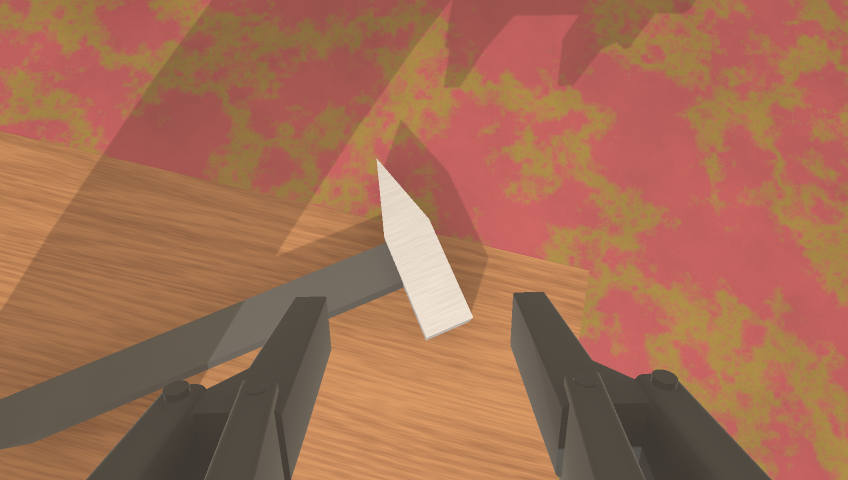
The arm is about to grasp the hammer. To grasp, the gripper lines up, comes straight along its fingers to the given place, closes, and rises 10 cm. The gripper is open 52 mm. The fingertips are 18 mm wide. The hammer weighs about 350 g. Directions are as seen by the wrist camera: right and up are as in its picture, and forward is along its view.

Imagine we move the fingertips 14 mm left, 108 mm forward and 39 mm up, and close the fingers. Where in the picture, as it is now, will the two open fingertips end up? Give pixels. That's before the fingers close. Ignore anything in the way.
(344, 210) and (444, 208)

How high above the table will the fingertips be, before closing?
11 mm

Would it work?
Yes.

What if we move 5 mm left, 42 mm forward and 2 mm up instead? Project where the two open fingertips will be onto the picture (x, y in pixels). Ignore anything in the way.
(338, 299) and (476, 296)

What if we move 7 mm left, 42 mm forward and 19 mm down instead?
(333, 354) and (471, 350)

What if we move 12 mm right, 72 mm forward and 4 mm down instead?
(389, 303) and (507, 300)

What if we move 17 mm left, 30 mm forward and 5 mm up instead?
(297, 293) and (446, 290)
